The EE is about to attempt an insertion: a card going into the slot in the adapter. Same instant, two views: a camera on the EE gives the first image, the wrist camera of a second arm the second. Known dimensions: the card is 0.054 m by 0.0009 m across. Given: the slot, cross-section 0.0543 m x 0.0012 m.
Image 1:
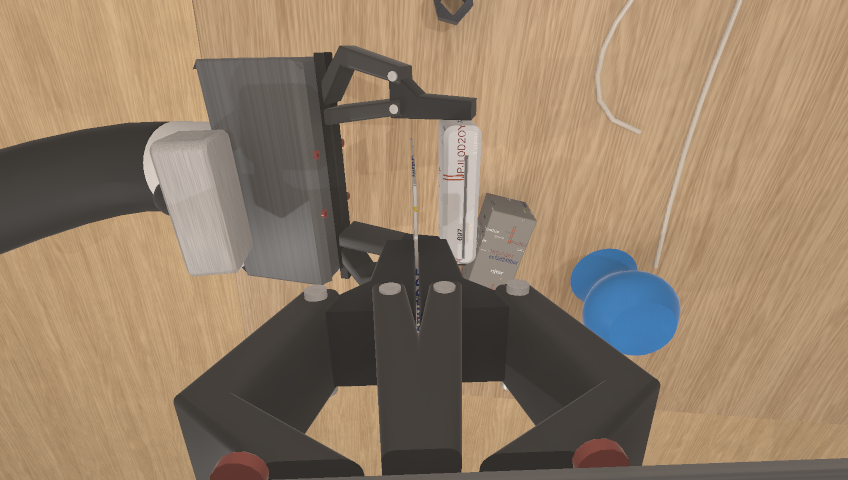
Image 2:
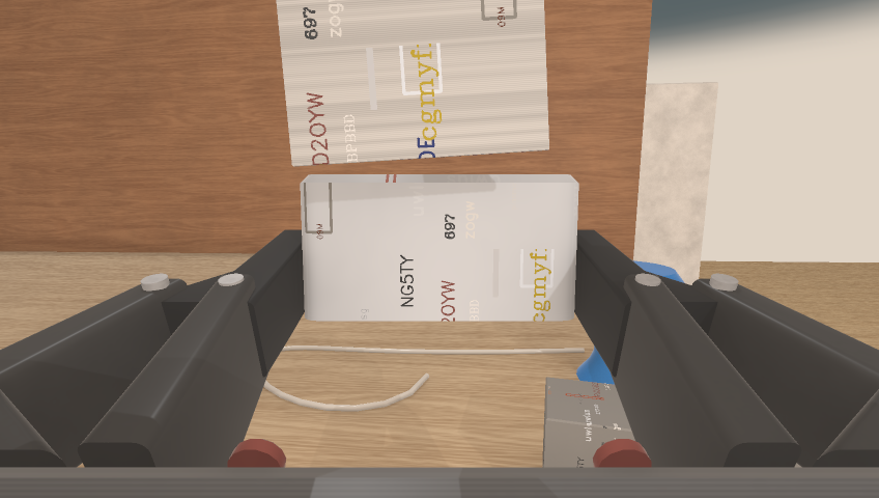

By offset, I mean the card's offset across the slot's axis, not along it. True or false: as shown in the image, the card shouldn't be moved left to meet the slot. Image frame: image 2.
True
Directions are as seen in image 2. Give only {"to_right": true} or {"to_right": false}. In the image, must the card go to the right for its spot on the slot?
{"to_right": true}
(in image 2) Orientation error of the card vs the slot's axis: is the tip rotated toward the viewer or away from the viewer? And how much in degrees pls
0°
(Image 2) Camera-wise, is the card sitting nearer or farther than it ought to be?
nearer
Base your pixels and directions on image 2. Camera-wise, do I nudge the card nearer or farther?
farther
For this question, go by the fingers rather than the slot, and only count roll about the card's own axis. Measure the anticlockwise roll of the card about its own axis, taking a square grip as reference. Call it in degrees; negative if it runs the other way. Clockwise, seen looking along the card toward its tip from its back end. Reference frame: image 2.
0
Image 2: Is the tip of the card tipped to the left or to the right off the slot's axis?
Right
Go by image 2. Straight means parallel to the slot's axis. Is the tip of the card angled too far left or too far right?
Too far right
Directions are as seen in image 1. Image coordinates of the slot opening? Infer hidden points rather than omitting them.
(464, 210)
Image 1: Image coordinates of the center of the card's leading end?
(413, 196)
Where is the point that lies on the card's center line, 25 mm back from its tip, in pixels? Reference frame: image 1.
(414, 212)
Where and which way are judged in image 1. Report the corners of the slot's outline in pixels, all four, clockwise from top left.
(465, 158), (467, 158), (464, 257), (462, 257)
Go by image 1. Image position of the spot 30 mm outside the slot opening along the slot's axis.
(473, 236)
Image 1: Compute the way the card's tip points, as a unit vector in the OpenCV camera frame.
[-0.04, -0.38, 0.93]
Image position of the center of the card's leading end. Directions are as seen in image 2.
(420, 158)
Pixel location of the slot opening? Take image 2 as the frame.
(456, 176)
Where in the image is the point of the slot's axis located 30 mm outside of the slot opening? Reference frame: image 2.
(457, 62)
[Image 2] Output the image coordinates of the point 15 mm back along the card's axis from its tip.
(415, 84)
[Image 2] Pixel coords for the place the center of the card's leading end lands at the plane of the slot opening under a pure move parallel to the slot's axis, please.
(420, 167)
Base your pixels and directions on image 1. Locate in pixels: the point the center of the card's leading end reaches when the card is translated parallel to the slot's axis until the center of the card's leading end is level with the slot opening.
(413, 195)
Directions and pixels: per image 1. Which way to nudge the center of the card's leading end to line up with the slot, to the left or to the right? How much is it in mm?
23 mm right
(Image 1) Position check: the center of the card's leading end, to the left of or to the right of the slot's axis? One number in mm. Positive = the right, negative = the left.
-23
